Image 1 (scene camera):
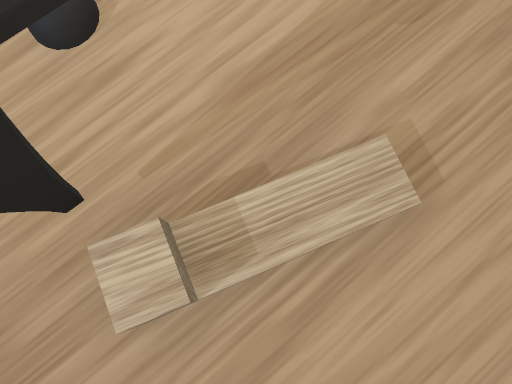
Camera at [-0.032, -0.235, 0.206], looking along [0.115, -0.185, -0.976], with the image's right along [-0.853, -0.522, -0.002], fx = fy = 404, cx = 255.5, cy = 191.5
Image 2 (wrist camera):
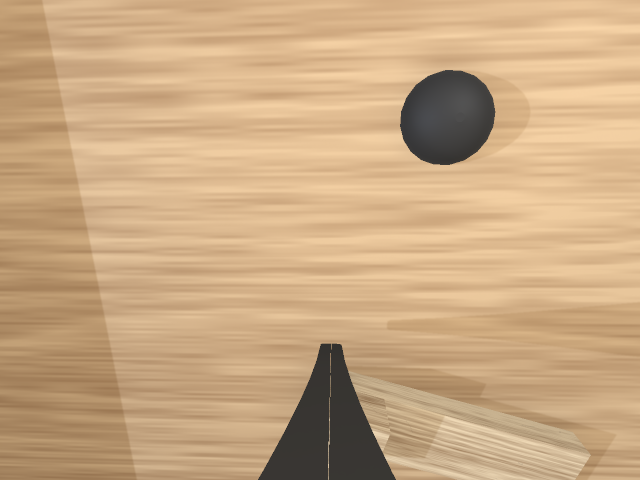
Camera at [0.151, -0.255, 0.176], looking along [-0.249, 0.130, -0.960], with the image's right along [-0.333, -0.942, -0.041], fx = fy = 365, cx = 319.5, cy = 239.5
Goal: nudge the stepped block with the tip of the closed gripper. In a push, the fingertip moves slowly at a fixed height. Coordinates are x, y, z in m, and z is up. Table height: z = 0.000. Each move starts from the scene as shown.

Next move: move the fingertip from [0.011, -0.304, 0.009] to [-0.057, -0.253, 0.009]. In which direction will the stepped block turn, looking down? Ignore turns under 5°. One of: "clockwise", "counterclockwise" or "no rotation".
clockwise

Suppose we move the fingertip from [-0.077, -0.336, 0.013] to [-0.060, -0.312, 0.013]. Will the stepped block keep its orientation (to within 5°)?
Yes

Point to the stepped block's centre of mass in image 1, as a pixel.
[239, 238]

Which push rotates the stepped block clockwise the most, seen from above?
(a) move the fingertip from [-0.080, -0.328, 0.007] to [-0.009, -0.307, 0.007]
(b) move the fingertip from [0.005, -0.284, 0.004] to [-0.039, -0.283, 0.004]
(b)

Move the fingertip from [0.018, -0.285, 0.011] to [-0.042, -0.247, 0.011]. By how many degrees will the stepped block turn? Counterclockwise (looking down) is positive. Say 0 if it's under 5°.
-38

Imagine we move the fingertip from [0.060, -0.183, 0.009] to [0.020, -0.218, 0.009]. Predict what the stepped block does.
It slides along with almost no turn.

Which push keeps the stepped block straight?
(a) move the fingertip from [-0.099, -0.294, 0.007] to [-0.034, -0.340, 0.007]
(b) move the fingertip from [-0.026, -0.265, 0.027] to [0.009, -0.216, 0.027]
(b)

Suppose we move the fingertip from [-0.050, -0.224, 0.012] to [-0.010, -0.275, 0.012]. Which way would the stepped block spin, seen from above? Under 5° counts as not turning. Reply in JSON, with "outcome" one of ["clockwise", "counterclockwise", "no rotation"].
{"outcome": "counterclockwise"}

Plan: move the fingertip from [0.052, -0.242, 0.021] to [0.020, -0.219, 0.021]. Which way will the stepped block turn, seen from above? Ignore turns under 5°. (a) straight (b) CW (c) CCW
c

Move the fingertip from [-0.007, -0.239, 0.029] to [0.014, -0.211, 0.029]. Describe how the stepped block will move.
It slides along with almost no turn.

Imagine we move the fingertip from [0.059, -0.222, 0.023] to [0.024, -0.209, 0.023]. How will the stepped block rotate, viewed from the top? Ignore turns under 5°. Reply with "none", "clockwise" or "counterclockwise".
counterclockwise

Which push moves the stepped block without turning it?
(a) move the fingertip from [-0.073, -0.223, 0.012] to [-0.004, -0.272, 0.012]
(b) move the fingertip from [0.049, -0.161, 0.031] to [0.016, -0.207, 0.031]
(b)

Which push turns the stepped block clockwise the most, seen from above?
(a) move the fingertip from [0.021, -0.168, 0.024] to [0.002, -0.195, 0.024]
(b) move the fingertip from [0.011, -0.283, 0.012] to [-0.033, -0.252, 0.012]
(b)
